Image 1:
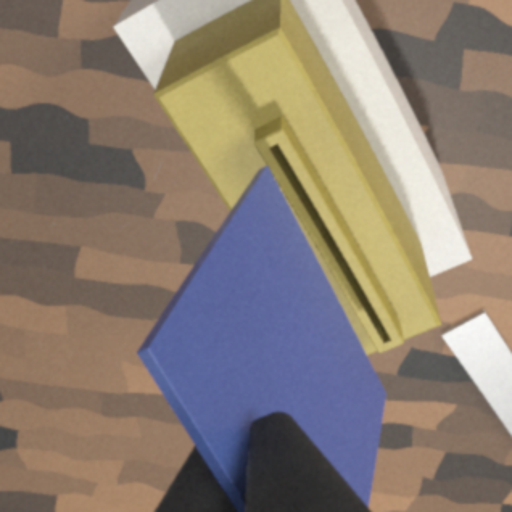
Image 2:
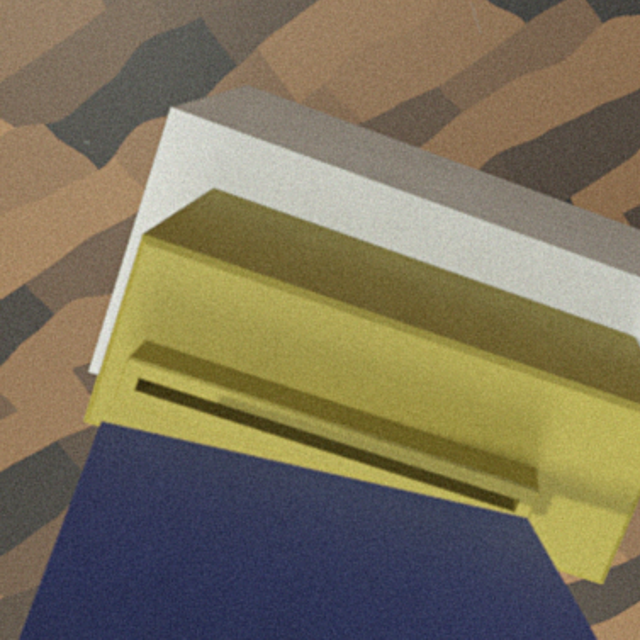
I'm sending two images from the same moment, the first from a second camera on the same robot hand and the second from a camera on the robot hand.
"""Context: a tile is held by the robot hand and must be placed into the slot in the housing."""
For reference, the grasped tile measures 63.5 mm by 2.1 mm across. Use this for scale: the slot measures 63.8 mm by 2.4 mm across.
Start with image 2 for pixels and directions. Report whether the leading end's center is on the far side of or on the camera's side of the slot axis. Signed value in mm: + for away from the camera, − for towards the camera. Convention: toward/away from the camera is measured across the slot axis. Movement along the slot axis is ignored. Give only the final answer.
-2.5
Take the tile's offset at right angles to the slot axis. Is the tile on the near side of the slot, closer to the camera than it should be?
Yes
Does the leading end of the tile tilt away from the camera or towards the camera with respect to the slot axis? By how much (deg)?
Away, 4.9 degrees
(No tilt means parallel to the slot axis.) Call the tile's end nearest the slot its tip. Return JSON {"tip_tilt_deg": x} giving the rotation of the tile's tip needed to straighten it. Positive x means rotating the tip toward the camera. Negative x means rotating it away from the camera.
{"tip_tilt_deg": 4.9}
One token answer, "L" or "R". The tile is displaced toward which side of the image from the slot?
R
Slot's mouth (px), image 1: (335, 250)
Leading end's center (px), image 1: (326, 285)
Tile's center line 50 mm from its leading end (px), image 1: (290, 398)
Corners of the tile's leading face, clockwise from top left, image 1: (260, 171), (268, 167), (385, 391), (377, 393)
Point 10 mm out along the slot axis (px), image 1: (336, 271)
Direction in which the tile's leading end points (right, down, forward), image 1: [0.20, -0.54, 0.82]
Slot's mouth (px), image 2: (332, 446)
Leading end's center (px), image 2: (327, 478)
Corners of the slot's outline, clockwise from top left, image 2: (140, 377), (518, 499), (513, 512), (136, 391)
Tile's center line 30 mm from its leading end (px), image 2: (346, 586)
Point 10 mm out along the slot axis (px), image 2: (322, 474)
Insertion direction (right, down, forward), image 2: [-0.07, -0.22, 0.97]
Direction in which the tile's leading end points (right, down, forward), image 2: [-0.28, -0.19, 0.94]
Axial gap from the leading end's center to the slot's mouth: 15.8 mm
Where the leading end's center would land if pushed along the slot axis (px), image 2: (341, 434)
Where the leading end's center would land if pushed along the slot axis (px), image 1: (324, 251)
